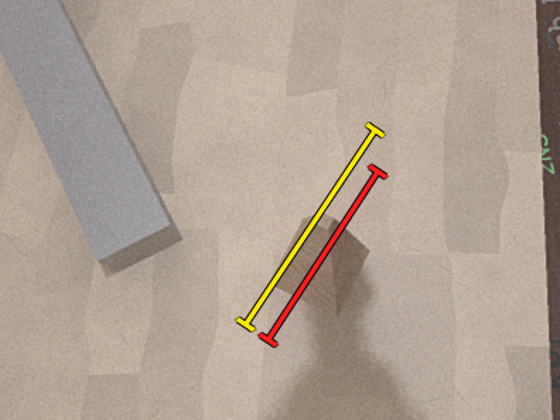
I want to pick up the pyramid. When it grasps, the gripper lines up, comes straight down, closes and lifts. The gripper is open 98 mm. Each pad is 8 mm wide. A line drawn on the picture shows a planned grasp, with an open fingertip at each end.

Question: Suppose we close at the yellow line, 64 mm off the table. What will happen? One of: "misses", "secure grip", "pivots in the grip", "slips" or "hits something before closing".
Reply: secure grip
